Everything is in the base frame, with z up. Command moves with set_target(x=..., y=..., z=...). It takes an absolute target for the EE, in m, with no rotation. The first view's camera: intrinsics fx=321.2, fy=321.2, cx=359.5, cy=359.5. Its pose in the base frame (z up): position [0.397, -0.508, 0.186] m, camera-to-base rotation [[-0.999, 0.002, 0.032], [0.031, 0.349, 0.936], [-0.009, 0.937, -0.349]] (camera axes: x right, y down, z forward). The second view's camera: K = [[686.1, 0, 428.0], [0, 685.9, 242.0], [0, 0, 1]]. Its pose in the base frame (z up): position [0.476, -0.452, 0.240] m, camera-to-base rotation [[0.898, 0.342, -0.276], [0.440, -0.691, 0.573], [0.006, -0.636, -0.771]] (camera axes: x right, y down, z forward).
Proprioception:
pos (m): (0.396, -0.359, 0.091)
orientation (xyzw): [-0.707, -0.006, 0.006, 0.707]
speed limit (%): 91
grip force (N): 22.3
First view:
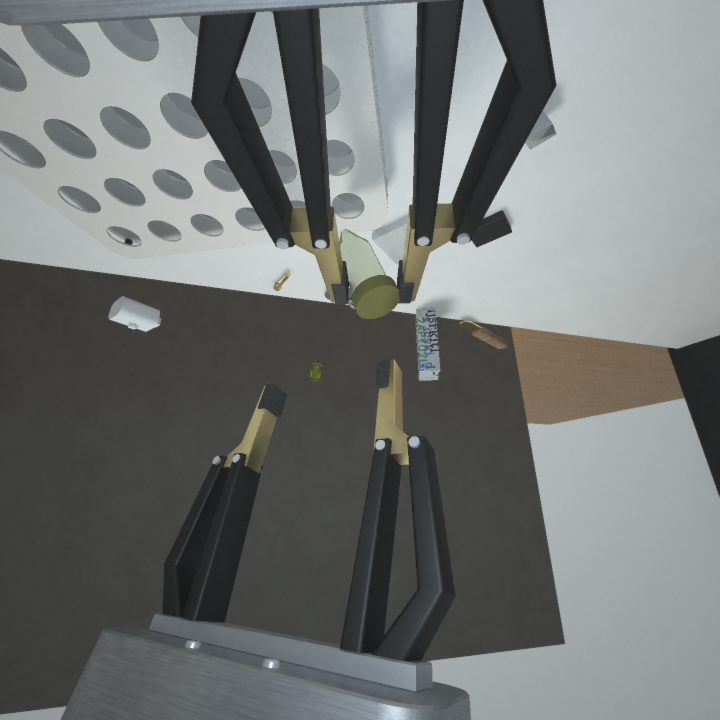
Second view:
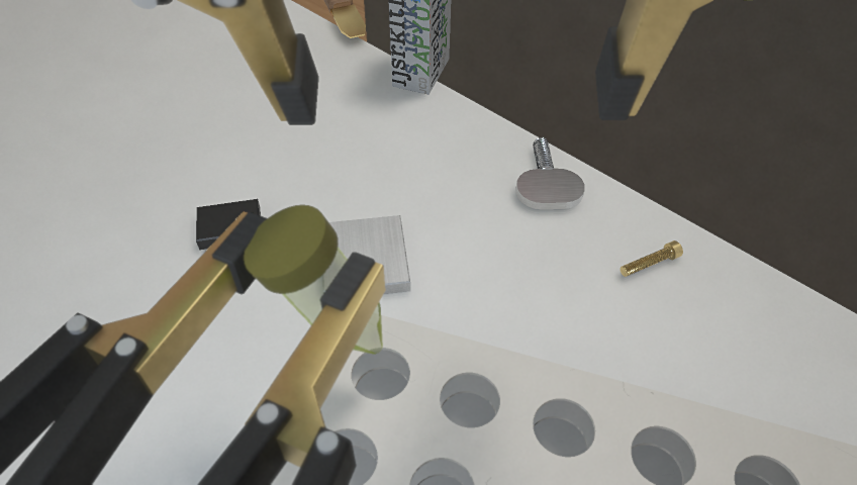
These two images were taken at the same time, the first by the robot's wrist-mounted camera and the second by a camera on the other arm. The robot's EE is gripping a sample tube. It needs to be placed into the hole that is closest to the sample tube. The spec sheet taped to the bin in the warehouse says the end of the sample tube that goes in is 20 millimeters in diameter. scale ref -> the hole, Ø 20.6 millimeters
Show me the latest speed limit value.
91%

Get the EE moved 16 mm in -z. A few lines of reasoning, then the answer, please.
Now at (0.396, -0.359, 0.091)
Move by (0.000, 0.000, -0.016)
x: 0.396 + 0.000 = 0.396
y: -0.359 + 0.000 = -0.359
z: 0.091 - 0.016 = 0.075
Final answer: set_target(x=0.396, y=-0.359, z=0.075)
